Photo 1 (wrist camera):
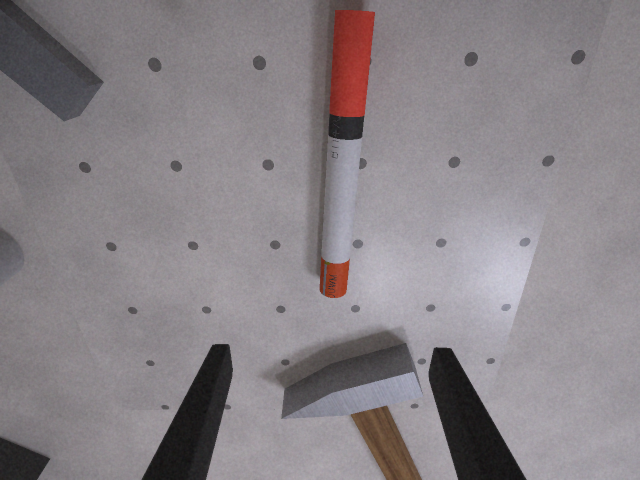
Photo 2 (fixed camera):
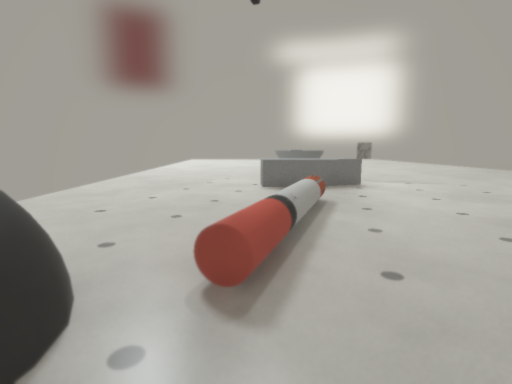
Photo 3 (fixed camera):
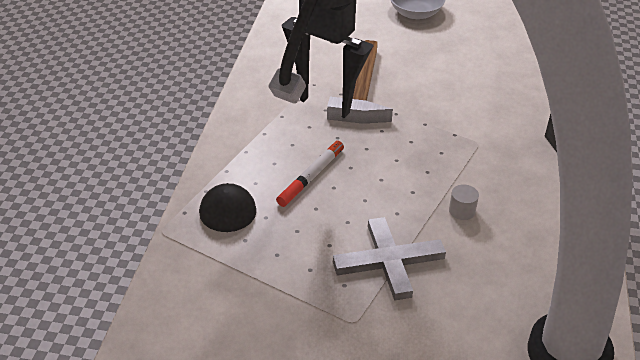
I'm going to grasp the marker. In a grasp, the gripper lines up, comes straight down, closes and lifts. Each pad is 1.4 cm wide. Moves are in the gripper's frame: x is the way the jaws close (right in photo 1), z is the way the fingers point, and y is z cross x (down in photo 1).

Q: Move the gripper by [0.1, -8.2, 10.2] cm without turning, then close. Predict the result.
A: It's held firmly, and lifts cleanly.

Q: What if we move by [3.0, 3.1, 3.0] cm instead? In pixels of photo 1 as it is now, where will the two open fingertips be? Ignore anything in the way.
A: [329, 356] and [474, 359]

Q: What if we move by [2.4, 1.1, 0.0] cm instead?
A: [313, 384] and [503, 387]
